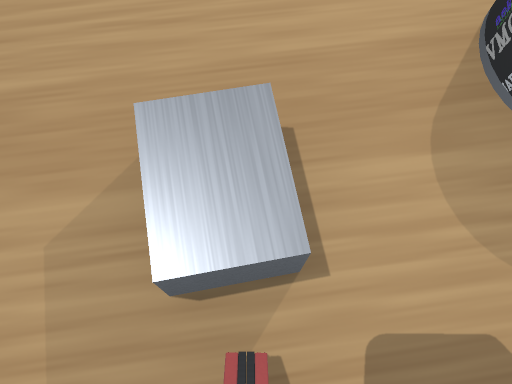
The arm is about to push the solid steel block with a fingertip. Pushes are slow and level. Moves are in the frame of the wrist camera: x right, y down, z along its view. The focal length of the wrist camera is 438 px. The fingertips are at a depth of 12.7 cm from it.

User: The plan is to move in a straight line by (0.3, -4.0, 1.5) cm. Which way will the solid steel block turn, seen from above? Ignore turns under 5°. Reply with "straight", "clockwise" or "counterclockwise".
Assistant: counterclockwise
